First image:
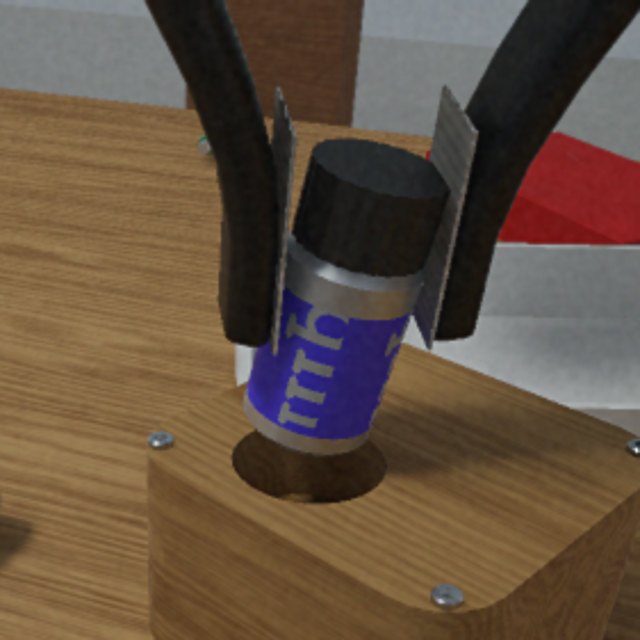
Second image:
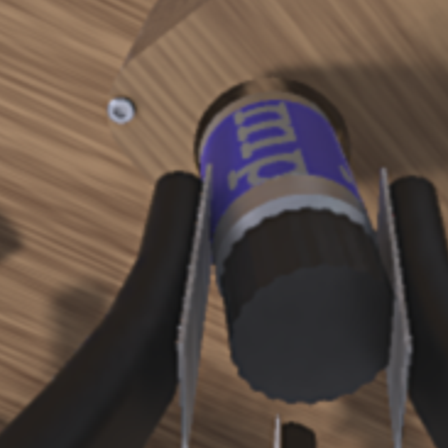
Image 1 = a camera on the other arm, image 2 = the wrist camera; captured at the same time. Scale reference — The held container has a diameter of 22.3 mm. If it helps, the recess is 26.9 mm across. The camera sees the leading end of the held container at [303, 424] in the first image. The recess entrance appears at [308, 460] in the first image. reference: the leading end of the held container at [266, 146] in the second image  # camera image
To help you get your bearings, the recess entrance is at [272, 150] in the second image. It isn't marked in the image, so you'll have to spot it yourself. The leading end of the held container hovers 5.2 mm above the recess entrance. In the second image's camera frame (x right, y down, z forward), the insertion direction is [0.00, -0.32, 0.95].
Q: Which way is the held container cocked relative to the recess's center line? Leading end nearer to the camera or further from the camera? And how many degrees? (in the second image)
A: 4° nearer

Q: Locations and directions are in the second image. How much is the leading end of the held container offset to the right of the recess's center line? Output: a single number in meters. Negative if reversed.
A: -0.0009

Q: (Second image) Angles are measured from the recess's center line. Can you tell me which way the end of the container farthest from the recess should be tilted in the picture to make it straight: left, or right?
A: Left

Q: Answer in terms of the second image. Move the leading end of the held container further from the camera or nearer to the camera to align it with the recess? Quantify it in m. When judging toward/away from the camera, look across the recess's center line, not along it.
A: 0.0031 m further

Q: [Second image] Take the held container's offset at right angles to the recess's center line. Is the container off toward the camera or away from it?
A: toward

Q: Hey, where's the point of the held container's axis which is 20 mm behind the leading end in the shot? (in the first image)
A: [334, 322]

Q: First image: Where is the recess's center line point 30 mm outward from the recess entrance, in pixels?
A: [323, 297]

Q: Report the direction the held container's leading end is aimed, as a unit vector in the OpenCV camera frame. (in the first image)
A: [-0.18, 0.75, 0.64]

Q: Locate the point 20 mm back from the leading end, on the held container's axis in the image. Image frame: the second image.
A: [285, 215]

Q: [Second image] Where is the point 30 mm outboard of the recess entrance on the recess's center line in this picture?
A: [266, 243]

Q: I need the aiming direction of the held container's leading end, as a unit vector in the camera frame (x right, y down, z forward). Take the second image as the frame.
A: [-0.16, -0.39, 0.91]

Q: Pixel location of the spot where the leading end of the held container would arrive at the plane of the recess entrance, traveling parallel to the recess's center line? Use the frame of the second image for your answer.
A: [267, 133]

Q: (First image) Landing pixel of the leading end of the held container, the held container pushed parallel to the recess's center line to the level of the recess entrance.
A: [301, 450]

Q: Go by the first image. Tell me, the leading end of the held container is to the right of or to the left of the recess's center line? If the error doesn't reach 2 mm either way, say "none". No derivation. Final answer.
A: none

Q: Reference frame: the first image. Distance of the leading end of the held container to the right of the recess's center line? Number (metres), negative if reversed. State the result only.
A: -0.0015
